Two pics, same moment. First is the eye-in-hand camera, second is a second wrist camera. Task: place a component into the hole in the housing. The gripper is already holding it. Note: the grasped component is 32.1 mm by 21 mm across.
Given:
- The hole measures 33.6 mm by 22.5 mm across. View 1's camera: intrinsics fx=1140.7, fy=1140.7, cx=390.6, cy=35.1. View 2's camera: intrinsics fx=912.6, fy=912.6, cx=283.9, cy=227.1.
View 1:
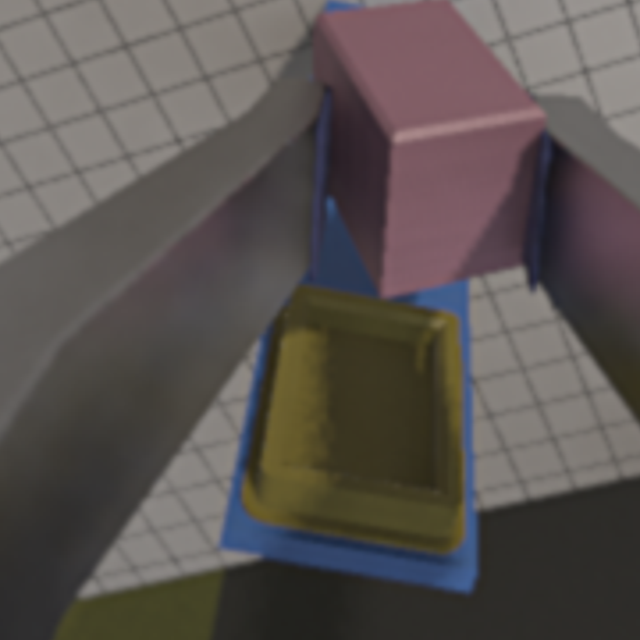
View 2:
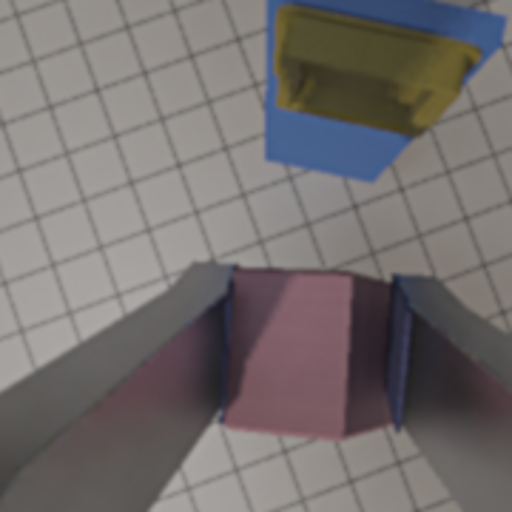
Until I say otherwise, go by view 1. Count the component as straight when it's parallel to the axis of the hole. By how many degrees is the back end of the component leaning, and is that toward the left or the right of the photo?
8.1°, toward the left.

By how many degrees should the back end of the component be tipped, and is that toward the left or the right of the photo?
8.1°, toward the right.

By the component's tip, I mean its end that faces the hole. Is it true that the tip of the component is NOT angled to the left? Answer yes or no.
yes

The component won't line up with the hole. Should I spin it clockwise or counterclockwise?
Spin it 23.1° clockwise.

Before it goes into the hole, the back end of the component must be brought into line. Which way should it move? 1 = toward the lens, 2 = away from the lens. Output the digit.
2

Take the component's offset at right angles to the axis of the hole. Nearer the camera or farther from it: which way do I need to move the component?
Nearer the camera.

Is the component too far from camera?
Yes

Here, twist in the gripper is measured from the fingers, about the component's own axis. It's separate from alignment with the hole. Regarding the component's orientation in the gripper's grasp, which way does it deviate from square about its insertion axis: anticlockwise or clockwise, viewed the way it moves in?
Anticlockwise

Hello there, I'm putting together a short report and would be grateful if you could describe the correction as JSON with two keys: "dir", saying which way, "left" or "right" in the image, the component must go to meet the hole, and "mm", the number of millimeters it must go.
{"dir": "right", "mm": 0.9}

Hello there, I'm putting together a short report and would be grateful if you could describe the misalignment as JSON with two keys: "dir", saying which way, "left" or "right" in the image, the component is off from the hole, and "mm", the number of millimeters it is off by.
{"dir": "left", "mm": 0.9}
